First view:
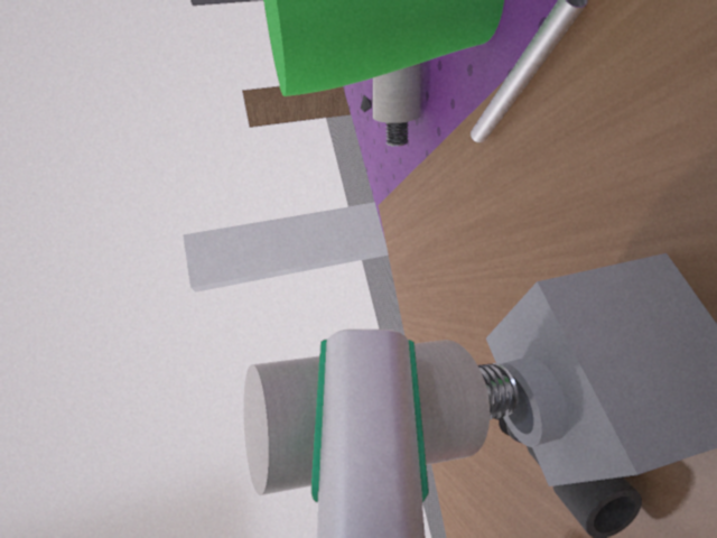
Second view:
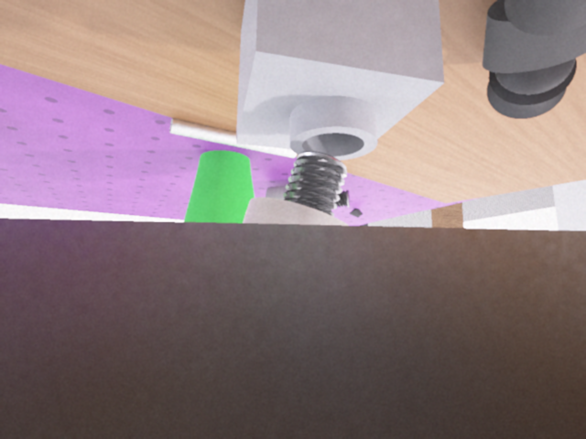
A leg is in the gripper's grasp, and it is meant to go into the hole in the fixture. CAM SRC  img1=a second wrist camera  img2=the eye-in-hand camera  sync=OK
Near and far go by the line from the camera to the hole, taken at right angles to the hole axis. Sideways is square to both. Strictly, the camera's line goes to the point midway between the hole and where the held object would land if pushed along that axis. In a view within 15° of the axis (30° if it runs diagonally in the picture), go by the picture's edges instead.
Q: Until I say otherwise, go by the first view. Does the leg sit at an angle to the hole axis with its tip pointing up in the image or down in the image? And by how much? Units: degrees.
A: 4° down
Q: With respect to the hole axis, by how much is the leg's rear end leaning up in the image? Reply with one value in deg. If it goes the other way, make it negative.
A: 4
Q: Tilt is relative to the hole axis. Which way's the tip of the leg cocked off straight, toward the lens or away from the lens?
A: Away
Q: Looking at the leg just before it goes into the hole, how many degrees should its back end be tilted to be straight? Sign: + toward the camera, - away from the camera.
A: -17°
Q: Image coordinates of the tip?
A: [500, 389]
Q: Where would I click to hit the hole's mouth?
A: [515, 403]
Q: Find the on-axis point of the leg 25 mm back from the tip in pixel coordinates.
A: [430, 400]
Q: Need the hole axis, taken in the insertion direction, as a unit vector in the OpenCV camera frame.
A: [0.96, -0.19, 0.19]
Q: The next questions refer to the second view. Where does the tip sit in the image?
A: [322, 163]
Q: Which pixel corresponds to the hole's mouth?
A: [332, 145]
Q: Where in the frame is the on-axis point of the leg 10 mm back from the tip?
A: [311, 194]
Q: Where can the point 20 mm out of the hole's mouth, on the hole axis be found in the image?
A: [333, 215]
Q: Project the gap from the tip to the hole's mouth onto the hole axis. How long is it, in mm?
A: 4 mm
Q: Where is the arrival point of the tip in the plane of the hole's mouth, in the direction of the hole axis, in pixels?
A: [322, 151]
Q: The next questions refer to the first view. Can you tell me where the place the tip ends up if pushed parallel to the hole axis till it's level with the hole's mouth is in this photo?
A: [510, 386]
